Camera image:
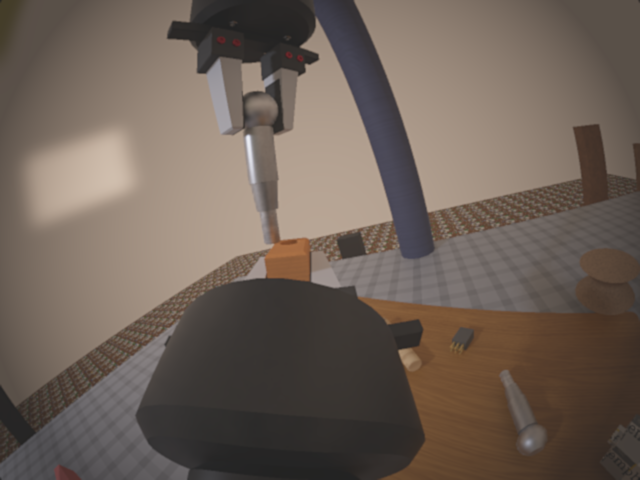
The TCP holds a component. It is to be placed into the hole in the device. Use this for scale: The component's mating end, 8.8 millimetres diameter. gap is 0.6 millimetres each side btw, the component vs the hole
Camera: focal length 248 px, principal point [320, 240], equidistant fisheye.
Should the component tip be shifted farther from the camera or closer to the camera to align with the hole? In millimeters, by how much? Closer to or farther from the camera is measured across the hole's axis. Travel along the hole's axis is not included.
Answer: Unclear from this view: probably between 9 mm closer and 2 mm farther. I'd look again from closer, or from another side.
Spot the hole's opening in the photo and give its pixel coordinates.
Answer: [290, 242]
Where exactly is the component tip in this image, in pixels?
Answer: [272, 242]
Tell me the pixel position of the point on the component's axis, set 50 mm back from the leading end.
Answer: [259, 146]
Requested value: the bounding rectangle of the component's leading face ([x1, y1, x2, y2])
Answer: [264, 240, 280, 244]
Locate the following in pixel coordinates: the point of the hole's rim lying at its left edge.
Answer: [280, 243]
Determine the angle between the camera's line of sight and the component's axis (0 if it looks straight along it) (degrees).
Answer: 77°
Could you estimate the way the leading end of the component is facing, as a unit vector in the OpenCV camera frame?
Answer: [0.11, 0.97, 0.24]
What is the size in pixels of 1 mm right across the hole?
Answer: 2.0
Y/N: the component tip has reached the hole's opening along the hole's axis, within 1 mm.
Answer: yes
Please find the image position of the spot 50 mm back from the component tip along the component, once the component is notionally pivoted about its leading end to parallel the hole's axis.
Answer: [260, 146]
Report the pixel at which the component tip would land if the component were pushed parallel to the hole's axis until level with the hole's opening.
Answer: [272, 242]
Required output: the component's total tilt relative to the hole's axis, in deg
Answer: 1°
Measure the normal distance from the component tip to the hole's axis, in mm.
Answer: 10 mm
